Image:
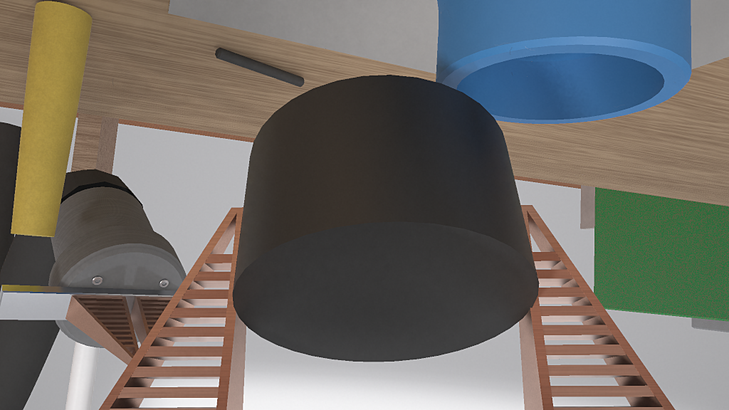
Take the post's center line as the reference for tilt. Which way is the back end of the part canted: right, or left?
It's canted right.
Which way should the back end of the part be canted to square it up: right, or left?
It should be canted left.
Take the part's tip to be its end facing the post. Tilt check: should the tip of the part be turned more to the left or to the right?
right
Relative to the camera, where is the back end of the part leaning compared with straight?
Toward the camera
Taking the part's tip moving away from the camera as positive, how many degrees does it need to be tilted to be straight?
-28°
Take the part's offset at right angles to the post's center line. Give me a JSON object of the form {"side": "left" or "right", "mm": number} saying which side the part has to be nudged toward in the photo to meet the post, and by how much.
{"side": "right", "mm": 34.9}
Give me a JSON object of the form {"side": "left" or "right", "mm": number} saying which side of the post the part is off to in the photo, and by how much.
{"side": "left", "mm": 34.9}
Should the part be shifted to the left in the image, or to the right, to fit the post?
It should be shifted to the right.
